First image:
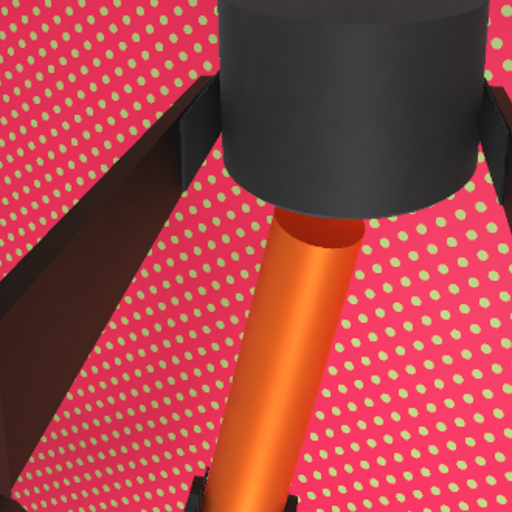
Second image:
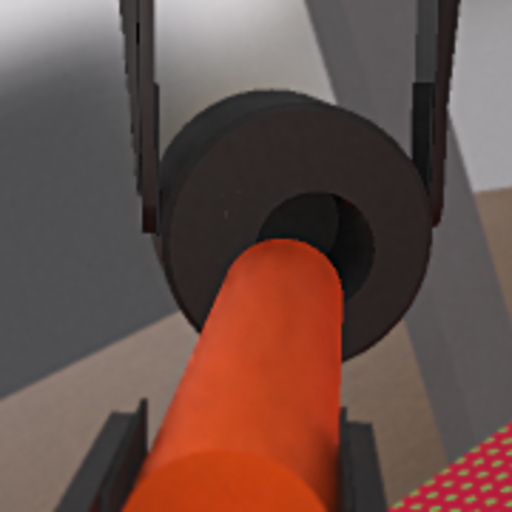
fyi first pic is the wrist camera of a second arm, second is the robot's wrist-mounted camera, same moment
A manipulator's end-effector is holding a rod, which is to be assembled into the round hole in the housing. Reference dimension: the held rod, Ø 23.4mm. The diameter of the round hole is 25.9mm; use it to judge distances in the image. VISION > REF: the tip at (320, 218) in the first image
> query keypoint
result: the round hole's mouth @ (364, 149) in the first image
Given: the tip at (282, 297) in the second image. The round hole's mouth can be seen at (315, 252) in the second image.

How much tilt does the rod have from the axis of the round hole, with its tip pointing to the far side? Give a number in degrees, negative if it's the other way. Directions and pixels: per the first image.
-1
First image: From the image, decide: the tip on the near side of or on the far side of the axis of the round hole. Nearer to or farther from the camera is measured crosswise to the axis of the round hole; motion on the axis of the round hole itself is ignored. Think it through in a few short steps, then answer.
The first image: tip at (320, 218), round hole at (364, 149)
The second image: tip at (282, 297), round hole at (315, 252)
Let g be the gap along the axis, d the offset away from the first image's camera, and s the offset to the right in the first image
s ≈ -10.5 mm
In the first image it looks 17.3 mm out along the axis: 0.89 g - 0.45 d - 0.02 s = 17.3
In the second image it looks 1.6 mm out along the axis: 0.28 g + 0.63 d + 0.73 s = 1.6
Solving: g = 21.8 mm, d = 5.0 mm
Final answer: far side
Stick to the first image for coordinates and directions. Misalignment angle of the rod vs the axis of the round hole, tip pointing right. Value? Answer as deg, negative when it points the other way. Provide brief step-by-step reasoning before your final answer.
Tip at (320, 218)
50 mm back along its center line: (277, 375)
If it were straight, that would be at (318, 381)
The difference has a component of 41.1 px left
At about 3.7 px/mm, that's 41.1 / 3.7 = 11.1 mm
Its rear end leans asin(11.1 / 50) = 13° that way, so its tip points right
Final answer: +13
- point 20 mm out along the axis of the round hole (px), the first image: (362, 224)
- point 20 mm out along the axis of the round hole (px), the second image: (335, 271)
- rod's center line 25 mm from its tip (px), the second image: (274, 330)
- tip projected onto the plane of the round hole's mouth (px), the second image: (264, 274)
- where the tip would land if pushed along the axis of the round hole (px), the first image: (320, 139)
